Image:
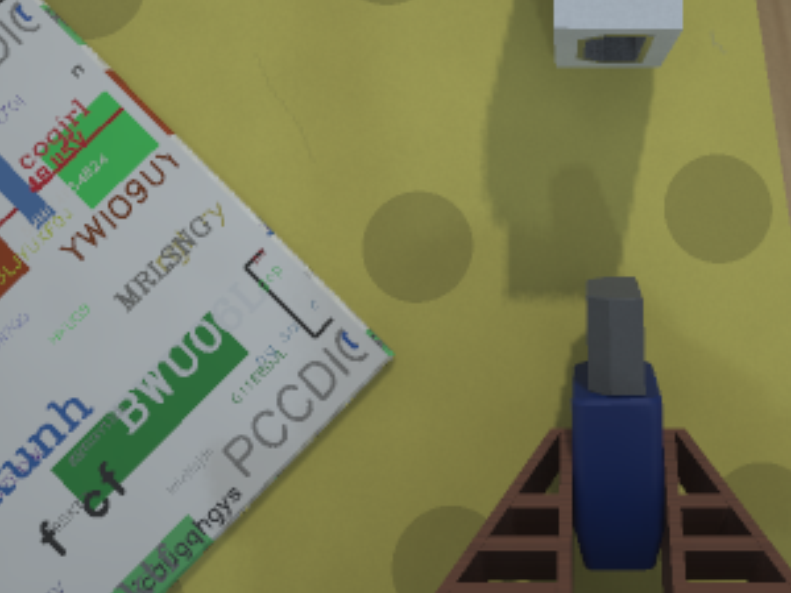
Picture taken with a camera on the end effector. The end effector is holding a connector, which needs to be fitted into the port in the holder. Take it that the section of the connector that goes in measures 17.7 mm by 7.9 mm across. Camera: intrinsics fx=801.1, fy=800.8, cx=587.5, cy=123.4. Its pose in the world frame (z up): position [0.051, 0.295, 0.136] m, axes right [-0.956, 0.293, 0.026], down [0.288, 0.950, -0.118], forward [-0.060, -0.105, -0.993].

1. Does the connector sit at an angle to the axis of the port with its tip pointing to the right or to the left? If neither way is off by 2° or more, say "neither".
neither

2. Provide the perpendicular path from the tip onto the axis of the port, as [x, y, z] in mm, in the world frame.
[0.0, 0.0, 1.9]

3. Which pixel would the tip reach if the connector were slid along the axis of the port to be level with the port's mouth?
[611, 52]

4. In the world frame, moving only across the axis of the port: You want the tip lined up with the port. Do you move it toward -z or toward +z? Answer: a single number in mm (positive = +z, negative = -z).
1.9

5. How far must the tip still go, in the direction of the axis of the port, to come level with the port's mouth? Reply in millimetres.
35.4 mm

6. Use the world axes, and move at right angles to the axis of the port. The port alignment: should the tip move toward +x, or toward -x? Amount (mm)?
0.0 mm

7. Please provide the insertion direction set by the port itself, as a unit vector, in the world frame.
[-0.29, -0.96, 0.00]

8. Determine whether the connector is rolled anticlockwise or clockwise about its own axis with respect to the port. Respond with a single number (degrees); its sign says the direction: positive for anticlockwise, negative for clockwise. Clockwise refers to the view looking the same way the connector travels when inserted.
2

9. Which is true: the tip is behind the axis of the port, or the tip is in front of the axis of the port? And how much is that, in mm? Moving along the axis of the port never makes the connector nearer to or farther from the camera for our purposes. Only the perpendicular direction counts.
behind, 1.9 mm

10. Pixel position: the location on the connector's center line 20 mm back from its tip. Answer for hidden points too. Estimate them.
[615, 422]

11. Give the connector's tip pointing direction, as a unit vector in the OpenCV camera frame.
[-0.02, -1.00, 0.02]

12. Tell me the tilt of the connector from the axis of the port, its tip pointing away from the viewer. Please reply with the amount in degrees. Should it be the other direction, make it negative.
-6

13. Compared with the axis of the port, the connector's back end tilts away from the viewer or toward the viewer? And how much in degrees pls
away, 6°

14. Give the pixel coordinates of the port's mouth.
[612, 49]

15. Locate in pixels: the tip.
[612, 286]
